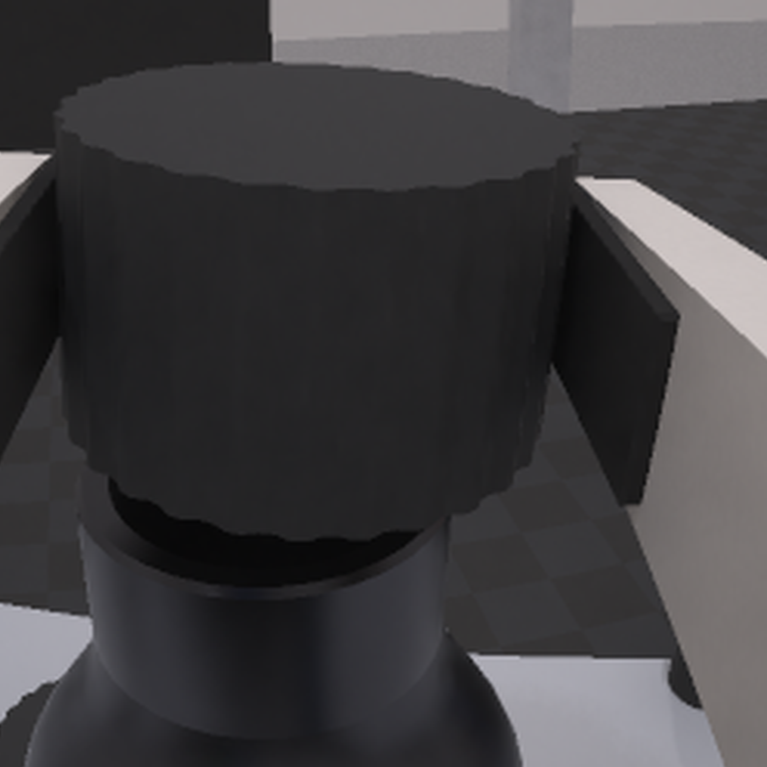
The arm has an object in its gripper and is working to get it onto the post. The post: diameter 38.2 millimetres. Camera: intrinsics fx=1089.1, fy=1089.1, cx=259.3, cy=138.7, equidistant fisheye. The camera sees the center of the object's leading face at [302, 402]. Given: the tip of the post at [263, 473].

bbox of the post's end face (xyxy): [81, 386, 445, 586]
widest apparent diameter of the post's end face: 364 px
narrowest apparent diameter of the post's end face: 200 px
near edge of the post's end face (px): [262, 587]
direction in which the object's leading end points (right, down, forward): [-0.04, 0.97, 0.26]
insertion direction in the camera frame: [0.03, 0.96, 0.28]
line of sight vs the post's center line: 56°
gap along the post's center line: 10.9 mm
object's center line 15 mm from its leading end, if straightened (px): [300, 252]
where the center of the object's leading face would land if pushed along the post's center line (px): [303, 499]
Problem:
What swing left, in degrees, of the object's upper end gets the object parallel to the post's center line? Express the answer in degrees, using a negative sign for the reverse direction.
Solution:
4
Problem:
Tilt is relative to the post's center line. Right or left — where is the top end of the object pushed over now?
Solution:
It is pushed over to the right.
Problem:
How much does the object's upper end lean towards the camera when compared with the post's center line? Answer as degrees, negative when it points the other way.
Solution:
-1
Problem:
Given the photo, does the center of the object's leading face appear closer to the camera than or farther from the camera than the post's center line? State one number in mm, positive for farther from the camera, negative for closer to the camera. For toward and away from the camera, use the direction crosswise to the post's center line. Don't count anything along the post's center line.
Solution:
-4.8
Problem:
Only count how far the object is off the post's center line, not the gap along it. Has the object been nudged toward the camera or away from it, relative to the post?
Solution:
Toward it
